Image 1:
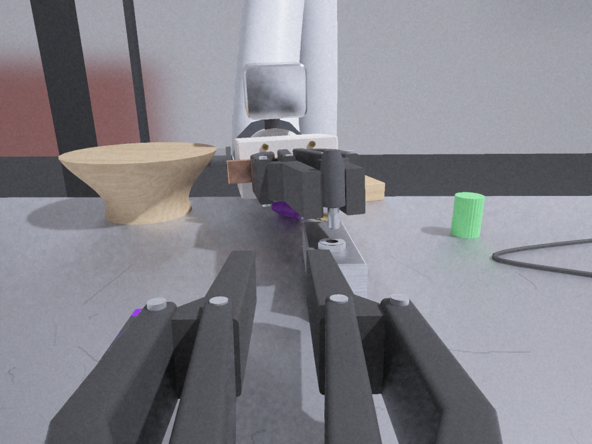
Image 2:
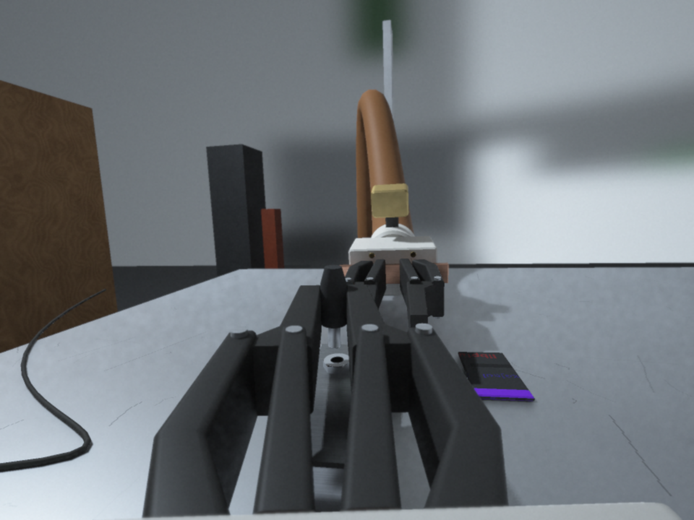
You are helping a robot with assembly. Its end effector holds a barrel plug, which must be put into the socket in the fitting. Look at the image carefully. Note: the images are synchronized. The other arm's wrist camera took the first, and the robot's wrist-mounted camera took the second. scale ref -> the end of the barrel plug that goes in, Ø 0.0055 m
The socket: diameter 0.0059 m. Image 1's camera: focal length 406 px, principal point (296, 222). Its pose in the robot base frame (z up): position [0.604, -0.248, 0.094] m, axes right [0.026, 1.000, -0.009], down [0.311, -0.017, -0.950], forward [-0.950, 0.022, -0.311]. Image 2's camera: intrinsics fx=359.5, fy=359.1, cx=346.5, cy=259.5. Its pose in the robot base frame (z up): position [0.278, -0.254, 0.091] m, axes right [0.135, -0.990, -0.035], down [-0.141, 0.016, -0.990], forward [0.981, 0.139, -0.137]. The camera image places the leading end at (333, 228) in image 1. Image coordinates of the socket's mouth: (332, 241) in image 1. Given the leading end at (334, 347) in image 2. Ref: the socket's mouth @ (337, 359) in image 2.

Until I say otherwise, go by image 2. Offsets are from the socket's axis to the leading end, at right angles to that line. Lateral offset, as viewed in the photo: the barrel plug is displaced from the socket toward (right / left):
Left
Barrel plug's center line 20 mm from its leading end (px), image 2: (333, 303)
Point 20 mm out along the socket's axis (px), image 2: (334, 317)
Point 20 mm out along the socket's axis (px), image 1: (332, 199)
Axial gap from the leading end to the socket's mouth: 6.2 mm
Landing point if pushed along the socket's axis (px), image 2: (335, 360)
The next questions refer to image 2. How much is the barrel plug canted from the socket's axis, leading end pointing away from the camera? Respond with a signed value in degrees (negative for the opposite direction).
-0.3
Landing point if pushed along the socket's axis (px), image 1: (333, 241)
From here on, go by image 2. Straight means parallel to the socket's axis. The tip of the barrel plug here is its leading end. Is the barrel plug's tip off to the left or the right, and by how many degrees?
The left, 2.3°
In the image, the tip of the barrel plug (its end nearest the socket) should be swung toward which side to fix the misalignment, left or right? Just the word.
right
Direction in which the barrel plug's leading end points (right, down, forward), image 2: [0.01, 0.98, 0.21]
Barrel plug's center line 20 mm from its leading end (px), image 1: (332, 185)
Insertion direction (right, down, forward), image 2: [0.05, 0.97, 0.22]
